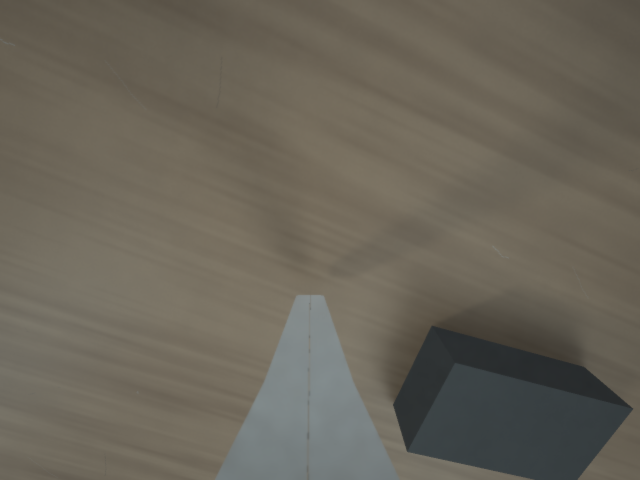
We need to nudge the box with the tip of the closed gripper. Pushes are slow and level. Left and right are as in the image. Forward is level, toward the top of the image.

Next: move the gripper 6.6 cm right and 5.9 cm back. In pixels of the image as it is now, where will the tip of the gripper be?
(464, 419)

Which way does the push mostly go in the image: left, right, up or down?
right

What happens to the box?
It slides, and turns counterclockwise by about 20° (seen from above).

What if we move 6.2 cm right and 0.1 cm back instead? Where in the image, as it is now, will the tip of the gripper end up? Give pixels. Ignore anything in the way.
(476, 300)

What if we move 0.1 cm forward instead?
(310, 298)
